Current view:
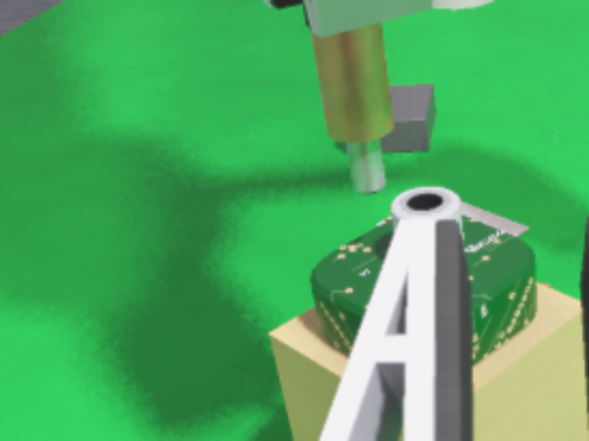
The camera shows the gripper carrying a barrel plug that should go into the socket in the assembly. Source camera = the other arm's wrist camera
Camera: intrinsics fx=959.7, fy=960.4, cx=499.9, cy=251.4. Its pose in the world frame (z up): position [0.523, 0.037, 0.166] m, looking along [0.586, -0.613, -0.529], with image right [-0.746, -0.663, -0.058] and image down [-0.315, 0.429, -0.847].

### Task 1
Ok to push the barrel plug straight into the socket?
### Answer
Not yet. Shift the barrel plug 8.8 mm to the right and 2.9 mm toward the viewer. Then push it straight in.

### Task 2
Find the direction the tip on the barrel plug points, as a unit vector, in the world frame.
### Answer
[-0.01, 0.01, -1.00]

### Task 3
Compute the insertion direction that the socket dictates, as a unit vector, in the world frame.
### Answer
[0.00, 0.00, -1.00]

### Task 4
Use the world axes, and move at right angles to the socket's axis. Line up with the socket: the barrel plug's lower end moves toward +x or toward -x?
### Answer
-x

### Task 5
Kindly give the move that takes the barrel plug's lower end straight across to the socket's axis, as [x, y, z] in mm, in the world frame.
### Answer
[-7.8, -4.9, 0.0]

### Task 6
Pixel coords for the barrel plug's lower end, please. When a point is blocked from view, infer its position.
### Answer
[369, 189]

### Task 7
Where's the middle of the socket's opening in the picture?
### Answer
[425, 202]

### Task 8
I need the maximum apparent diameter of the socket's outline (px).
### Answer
38

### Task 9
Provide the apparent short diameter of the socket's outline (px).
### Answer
18

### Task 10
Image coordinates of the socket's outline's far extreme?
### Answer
[423, 193]

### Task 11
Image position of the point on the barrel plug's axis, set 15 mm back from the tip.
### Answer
[357, 105]

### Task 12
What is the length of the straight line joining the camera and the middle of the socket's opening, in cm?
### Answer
16.0 cm

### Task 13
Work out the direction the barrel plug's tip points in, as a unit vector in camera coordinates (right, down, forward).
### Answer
[0.06, 0.85, 0.52]

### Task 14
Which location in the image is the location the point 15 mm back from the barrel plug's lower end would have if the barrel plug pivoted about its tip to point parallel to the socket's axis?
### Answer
[357, 105]

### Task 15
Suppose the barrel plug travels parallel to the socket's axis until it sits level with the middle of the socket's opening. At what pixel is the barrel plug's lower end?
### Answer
[371, 200]
